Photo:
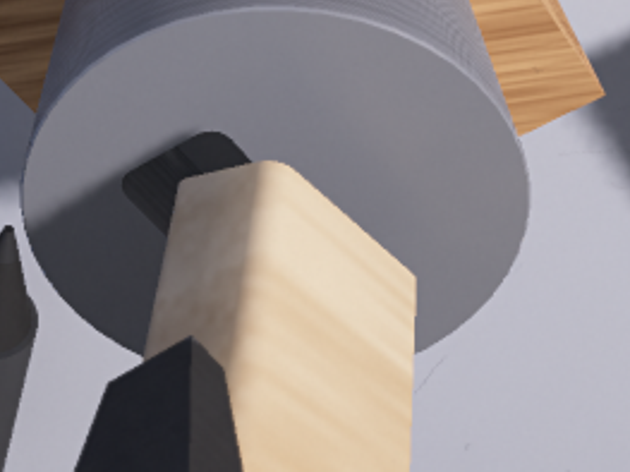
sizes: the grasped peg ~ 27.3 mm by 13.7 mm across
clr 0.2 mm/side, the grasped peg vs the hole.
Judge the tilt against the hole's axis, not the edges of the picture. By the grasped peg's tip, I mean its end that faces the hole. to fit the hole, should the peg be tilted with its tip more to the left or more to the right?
left
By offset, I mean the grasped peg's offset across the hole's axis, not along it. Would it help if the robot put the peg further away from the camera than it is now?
Yes
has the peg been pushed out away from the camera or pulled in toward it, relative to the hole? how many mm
pulled in toward the camera, 4.8 mm
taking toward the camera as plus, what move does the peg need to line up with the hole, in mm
-4.8 mm
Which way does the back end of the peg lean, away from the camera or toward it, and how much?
Away from the camera, 18 degrees.
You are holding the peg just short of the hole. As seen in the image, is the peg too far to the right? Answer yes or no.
Yes
